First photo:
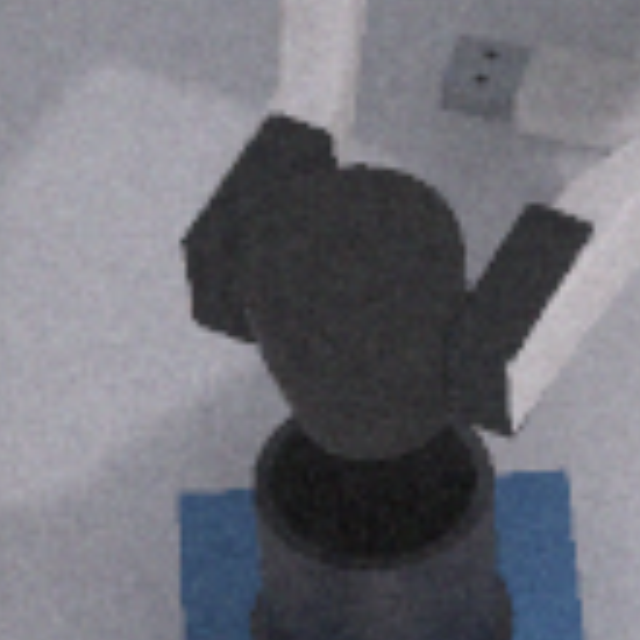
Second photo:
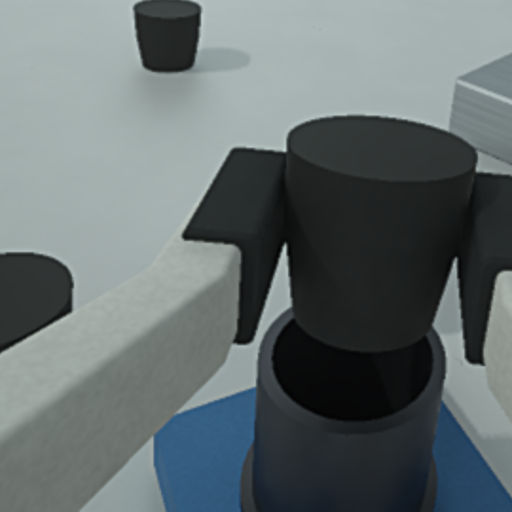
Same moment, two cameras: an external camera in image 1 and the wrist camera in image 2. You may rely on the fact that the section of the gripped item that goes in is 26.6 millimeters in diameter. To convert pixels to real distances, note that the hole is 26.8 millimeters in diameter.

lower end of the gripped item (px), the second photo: (364, 307)
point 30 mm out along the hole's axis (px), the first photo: (362, 312)
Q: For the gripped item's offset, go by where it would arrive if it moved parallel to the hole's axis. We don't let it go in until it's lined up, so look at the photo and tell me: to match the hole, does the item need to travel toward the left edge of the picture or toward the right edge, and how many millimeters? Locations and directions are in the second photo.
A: Toward the left edge, 0.8 mm
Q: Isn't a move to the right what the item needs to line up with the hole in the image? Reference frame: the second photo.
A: No
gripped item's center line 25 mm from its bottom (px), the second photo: (382, 155)
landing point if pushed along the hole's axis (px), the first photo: (381, 456)
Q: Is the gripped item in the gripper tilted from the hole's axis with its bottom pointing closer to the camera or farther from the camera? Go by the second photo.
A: closer
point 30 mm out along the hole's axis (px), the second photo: (370, 200)
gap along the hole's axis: 13.0 mm
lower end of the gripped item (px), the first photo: (376, 386)
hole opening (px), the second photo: (353, 353)
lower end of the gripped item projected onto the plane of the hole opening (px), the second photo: (356, 372)
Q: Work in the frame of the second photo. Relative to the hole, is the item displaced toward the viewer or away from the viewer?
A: Toward the viewer
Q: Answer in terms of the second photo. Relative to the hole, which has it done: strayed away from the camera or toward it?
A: toward
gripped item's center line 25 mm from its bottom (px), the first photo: (351, 267)
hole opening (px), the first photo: (372, 478)
